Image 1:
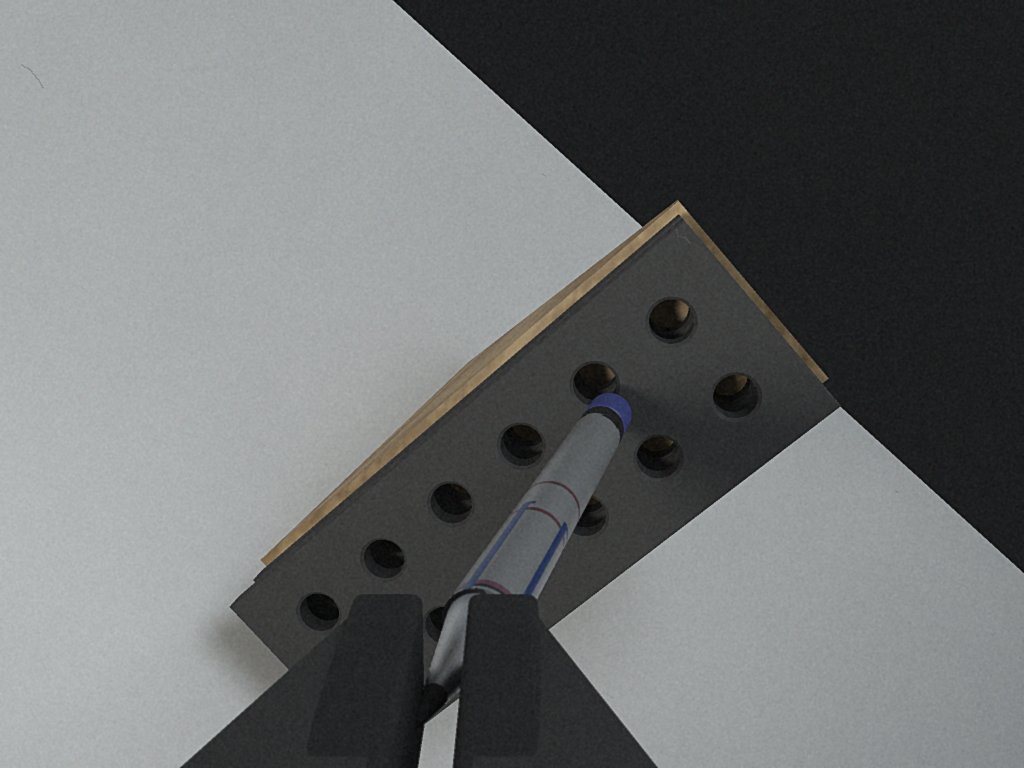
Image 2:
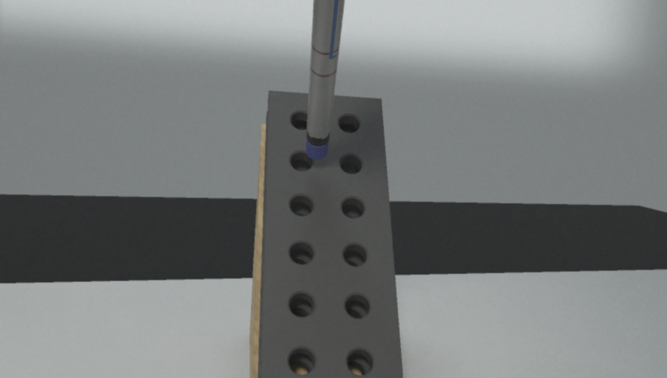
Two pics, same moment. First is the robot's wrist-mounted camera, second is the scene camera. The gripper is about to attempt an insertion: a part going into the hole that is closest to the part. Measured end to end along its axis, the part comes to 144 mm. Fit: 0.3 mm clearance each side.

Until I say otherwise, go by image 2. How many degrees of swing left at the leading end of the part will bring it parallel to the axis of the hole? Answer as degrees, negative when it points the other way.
4
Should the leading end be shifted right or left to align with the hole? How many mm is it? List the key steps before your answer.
Leading end at (316, 150), hole at (301, 160)
Gap along the axis ≈ 9.5 mm
Pushed straight in, it lands at (314, 161)
Its miss has a component of 12.5 px right
Scale that way ≈ 2.01 px/mm
Offset = 12.5 / 2.01 = 6.2 mm
Answer: 6.2 mm left
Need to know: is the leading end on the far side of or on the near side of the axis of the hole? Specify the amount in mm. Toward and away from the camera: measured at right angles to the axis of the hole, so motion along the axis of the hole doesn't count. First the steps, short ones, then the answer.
Image 2: leading end at (316, 150), hole at (301, 160)
Image 1: leading end at (610, 413), hole at (594, 385)
Let g be the gap along the axis, d the offset away from image 2's camera, and s the offset to the right in image 2
s ≈ 6.2 mm
In image 2 it looks 6.1 mm out along the axis: 0.55 g + 0.84 d - 0.01 s = 6.1
In image 1 it looks 6.1 mm out along the axis: 0.22 g - 0.61 d + 0.76 s = 6.1
Solving: g = 9.5 mm, d = 1.1 mm
Answer: 1.1 mm to the far side
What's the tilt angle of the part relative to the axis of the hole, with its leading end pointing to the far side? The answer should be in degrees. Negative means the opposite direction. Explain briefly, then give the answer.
If it were straight, the part would be seen about 34° from end-on
It's seen about 28° from end-on
Its tail end leans 34 - 28 = 6° to the near side, so its leading end points to the far side
Answer: 6
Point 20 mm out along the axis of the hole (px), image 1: (591, 404)
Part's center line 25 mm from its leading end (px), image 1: (593, 440)
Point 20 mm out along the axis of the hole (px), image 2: (306, 138)
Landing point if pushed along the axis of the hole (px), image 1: (611, 404)
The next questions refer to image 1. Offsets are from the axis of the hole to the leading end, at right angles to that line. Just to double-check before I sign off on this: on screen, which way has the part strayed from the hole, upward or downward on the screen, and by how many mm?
Downward, 4.7 mm
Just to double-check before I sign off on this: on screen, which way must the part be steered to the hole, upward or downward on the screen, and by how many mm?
Upward, 4.7 mm
